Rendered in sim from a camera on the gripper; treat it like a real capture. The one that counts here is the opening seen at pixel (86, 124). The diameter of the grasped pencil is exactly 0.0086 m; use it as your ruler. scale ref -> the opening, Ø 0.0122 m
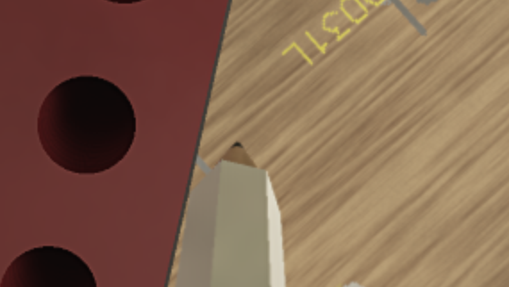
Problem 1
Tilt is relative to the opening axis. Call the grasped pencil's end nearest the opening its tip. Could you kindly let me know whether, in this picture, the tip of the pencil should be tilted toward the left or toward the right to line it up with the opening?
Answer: The tip should be tilted toward the left.
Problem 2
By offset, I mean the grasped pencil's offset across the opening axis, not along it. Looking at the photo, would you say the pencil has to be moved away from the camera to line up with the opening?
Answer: Yes
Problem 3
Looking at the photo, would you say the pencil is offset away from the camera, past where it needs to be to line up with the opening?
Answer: No
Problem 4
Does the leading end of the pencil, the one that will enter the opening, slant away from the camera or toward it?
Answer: toward
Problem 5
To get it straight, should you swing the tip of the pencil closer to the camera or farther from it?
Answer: farther
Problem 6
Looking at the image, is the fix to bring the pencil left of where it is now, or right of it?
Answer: The fix is to bring it left.
